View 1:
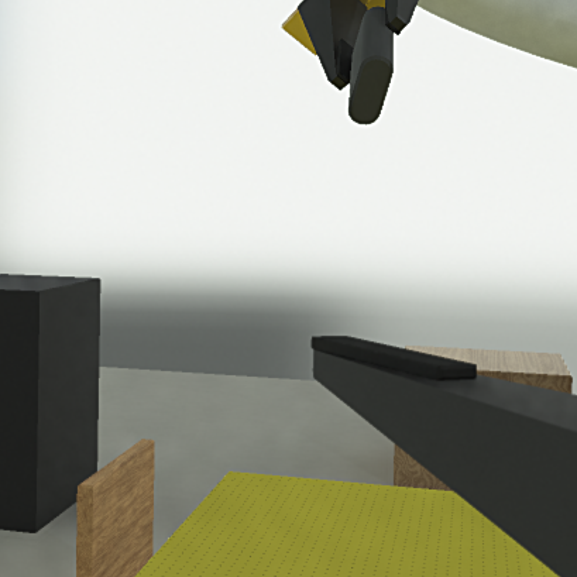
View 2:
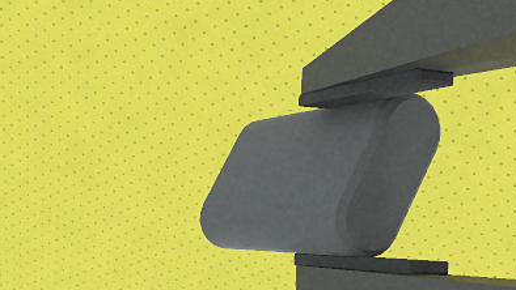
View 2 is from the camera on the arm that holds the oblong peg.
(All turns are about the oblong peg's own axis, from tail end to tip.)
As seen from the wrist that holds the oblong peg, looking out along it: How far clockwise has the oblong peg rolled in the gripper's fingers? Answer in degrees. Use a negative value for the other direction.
28
